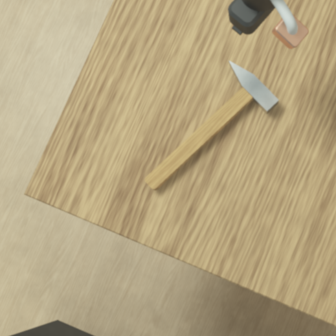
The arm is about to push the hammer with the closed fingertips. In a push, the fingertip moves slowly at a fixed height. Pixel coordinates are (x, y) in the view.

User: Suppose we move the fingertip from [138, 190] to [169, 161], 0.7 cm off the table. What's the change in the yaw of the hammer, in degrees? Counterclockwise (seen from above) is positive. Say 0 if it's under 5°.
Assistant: 0
